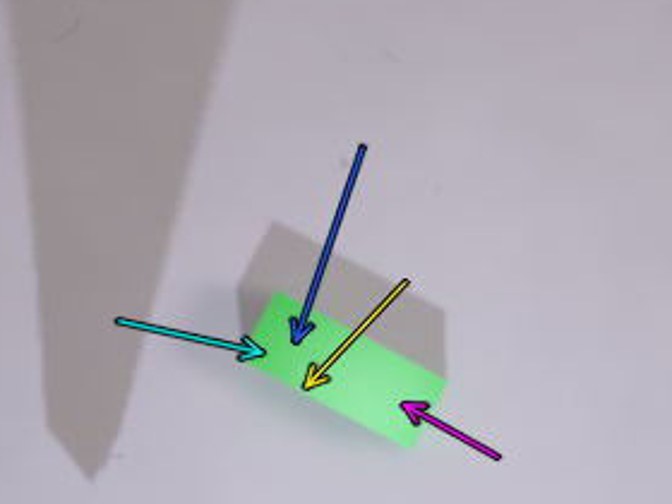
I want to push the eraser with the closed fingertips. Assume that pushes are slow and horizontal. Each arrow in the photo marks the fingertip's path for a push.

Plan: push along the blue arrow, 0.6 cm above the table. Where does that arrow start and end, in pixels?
From [363, 147] to [296, 340]

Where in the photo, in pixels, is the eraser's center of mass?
[344, 371]

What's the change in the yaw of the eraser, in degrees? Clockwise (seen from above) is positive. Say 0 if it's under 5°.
-27
